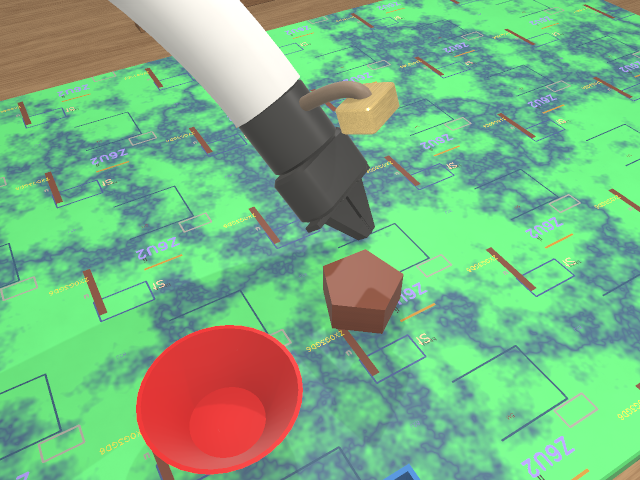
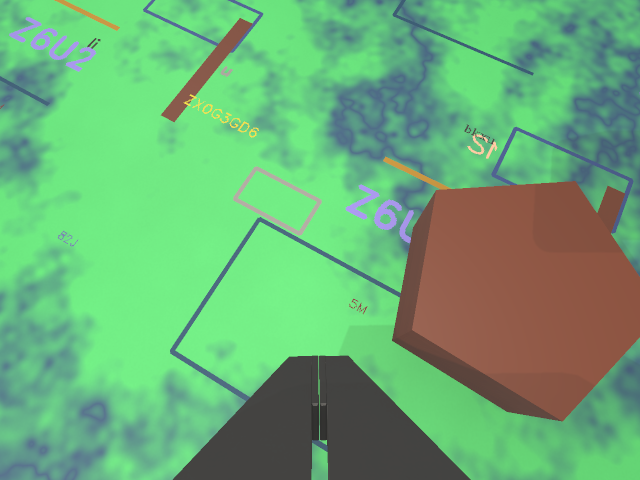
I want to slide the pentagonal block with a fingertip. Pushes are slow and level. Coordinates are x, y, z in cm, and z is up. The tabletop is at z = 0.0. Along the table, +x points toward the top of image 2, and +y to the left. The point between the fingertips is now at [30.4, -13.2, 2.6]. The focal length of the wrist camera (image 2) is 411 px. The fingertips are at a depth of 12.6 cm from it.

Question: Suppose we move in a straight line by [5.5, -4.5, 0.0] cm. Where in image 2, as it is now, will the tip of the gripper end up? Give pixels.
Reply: [446, 207]

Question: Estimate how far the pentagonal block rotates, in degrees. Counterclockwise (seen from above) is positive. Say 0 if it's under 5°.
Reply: -41

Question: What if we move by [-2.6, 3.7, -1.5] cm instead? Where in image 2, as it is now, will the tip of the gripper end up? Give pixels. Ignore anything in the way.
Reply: [204, 456]

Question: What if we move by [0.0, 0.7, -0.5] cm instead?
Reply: [296, 372]
